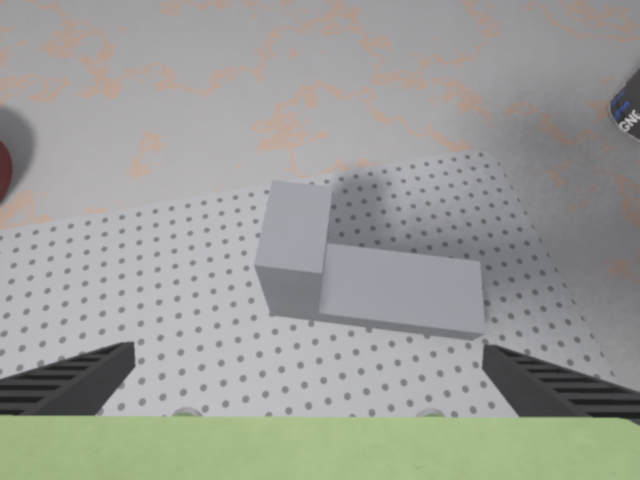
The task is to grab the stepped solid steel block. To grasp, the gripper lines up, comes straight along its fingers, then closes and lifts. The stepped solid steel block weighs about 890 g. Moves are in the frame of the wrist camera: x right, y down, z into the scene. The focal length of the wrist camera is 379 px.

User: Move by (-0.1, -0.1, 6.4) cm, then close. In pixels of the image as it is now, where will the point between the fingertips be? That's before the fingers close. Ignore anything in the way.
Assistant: (311, 309)

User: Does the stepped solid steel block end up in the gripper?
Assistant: No.

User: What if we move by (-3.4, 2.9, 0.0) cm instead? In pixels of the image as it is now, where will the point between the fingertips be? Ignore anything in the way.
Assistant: (188, 459)

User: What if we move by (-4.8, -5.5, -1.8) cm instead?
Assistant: (98, 139)

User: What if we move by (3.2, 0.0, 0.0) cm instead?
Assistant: (427, 355)

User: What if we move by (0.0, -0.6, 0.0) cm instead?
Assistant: (310, 335)

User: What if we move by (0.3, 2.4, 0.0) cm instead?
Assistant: (321, 443)

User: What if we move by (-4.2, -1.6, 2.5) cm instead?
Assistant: (190, 287)

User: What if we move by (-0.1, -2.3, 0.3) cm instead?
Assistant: (307, 270)

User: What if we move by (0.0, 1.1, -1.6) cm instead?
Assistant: (308, 422)
